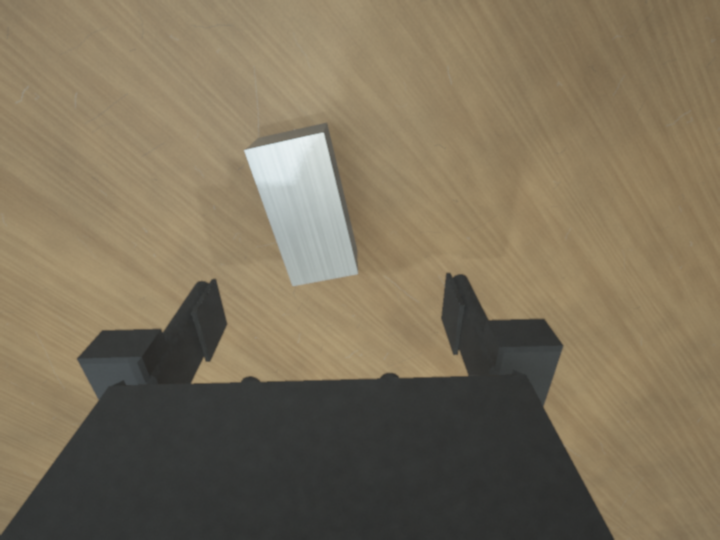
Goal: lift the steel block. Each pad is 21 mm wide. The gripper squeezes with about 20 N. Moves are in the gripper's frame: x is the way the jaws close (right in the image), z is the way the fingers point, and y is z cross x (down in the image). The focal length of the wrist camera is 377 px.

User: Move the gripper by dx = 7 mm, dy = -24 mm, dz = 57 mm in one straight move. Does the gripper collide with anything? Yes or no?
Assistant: Yes
